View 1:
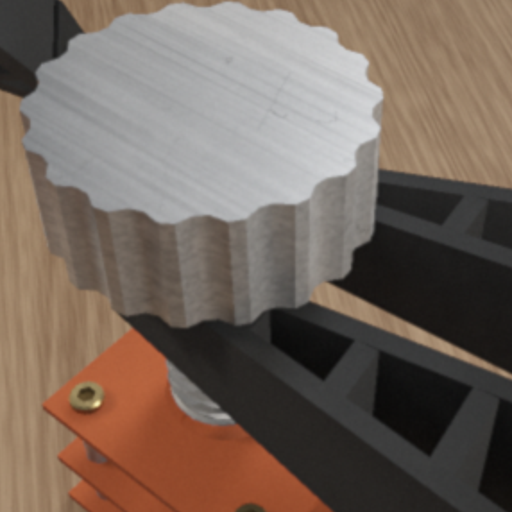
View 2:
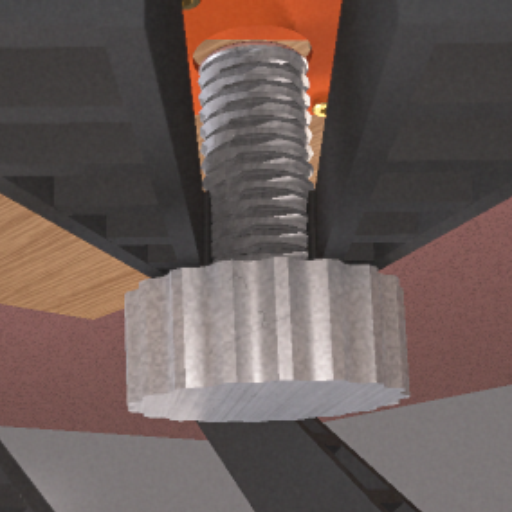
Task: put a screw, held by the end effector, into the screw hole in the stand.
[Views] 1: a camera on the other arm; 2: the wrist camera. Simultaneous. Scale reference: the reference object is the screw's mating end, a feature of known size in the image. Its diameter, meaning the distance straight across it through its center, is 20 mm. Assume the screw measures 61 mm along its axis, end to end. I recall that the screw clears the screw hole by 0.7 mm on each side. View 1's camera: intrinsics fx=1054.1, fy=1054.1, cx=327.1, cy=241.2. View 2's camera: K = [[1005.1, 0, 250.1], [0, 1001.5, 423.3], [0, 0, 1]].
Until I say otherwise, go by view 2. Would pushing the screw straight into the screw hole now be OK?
Yes. It's lined up and straight, so guide it straight in.
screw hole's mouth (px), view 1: [227, 387]
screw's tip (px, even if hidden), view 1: [226, 382]
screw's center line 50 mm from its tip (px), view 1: [208, 163]
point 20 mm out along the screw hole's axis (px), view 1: [222, 315]
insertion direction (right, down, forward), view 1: [-0.03, 0.68, 0.73]
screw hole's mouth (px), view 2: [252, 57]
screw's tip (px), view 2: [252, 66]
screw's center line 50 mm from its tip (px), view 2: [265, 340]
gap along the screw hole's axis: 2 mm
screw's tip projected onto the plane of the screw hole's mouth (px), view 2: [252, 58]
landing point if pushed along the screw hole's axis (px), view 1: [226, 387]
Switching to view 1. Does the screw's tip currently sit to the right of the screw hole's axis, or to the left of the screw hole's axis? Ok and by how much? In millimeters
0 mm
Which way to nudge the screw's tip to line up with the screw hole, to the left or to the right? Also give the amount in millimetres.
0 mm
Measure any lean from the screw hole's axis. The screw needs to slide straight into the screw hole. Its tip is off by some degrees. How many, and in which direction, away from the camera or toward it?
2 degrees, toward the camera.
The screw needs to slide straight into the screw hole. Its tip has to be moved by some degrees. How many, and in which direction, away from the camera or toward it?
2 degrees, away from the camera.
